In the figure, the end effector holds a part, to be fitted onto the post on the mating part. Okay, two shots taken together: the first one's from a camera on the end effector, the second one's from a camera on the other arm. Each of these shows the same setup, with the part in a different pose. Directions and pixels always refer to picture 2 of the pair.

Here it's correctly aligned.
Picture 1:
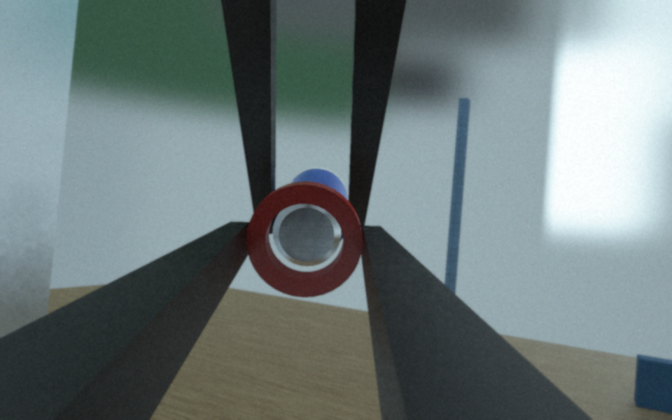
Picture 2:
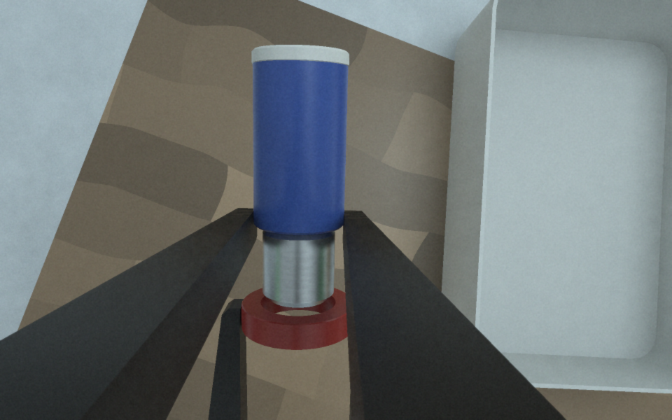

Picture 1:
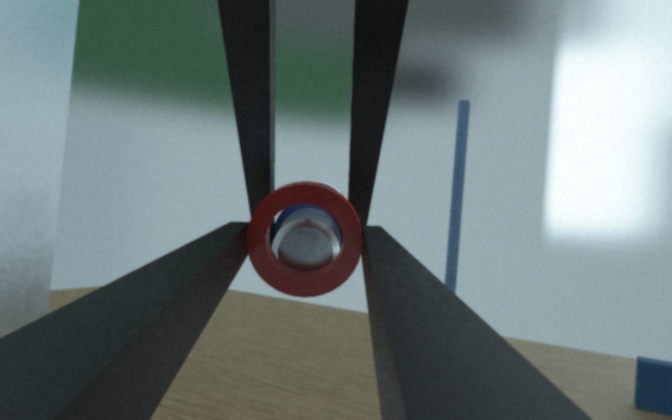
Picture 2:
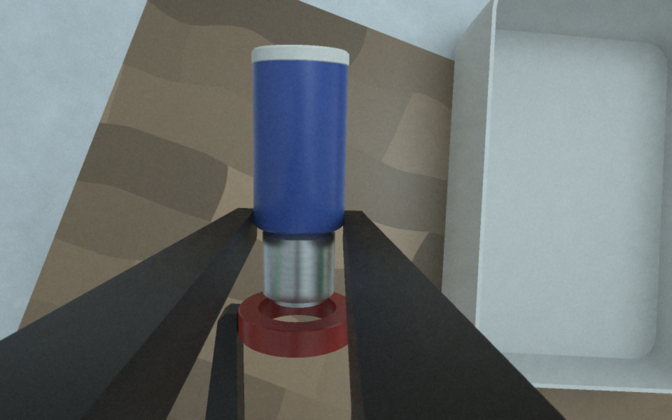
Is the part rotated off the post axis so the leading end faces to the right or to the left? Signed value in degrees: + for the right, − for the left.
0

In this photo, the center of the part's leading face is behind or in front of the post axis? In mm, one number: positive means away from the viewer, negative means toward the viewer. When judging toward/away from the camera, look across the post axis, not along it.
-6

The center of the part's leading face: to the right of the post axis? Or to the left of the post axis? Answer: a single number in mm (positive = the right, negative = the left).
0

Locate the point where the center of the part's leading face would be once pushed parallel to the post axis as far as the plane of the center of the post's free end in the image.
(297, 304)

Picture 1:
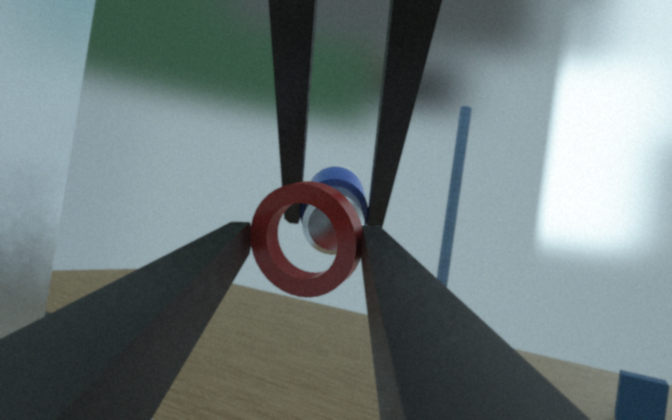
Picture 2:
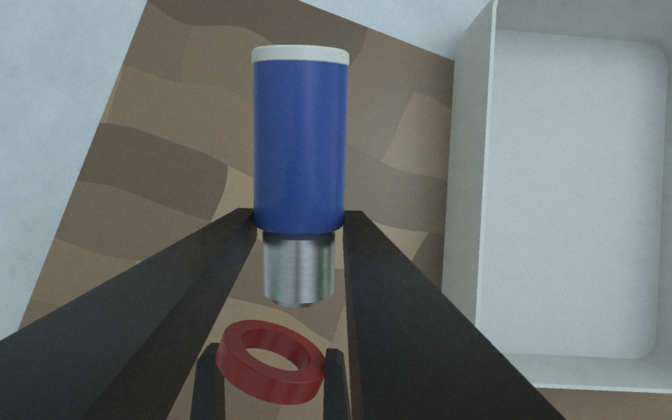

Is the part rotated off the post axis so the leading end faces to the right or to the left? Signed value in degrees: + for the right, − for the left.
20

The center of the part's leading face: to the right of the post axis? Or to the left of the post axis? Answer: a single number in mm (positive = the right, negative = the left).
-6

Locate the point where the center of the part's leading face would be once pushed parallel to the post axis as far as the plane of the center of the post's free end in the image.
(276, 296)

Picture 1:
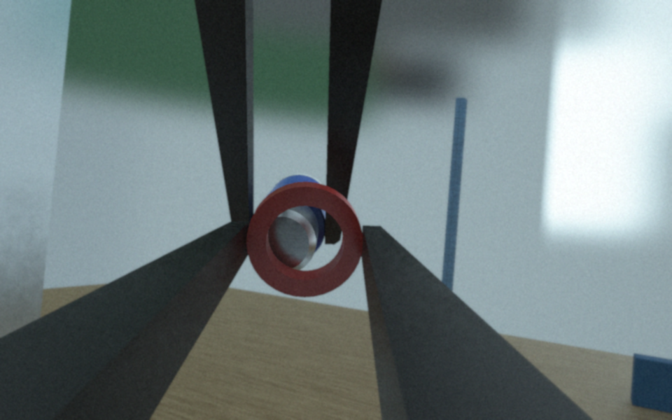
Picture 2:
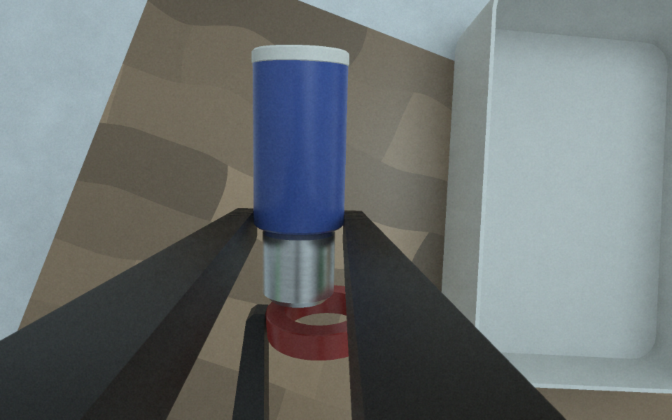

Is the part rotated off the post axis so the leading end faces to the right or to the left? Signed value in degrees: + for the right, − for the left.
-4

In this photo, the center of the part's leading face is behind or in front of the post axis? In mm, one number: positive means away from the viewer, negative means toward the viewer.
-3

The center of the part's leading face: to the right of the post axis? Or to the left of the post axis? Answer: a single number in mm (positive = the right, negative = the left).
7

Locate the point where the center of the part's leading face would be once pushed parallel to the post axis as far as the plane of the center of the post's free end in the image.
(322, 301)

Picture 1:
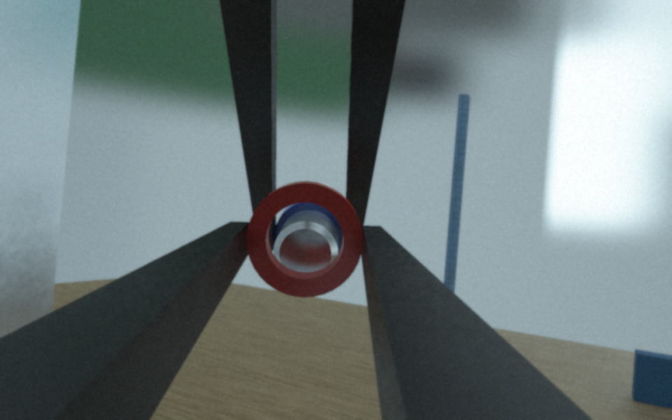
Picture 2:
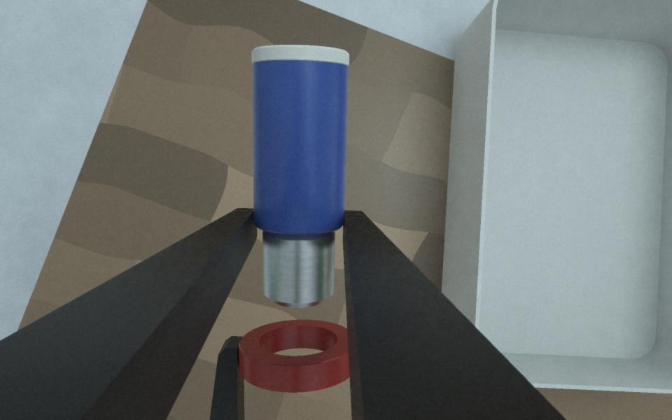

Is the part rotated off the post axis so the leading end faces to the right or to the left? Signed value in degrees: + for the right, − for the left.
-2

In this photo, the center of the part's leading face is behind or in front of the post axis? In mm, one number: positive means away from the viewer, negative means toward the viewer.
-8

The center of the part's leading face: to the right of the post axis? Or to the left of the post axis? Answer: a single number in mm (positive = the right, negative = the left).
0

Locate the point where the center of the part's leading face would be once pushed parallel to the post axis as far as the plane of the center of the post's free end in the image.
(298, 307)

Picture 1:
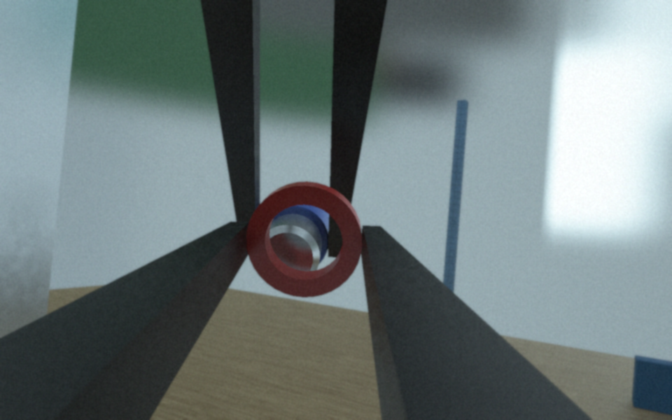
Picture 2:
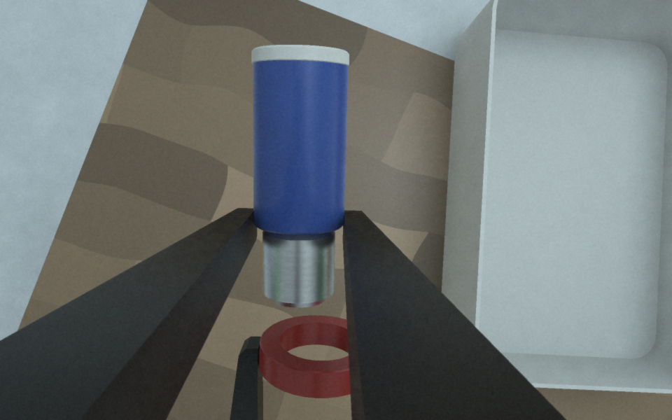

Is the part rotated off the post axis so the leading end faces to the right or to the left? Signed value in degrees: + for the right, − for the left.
2

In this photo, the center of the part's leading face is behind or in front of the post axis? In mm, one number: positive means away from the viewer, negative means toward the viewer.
-10

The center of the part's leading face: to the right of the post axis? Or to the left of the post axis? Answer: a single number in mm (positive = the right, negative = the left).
6

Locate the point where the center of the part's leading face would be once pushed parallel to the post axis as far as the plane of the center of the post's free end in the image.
(320, 310)
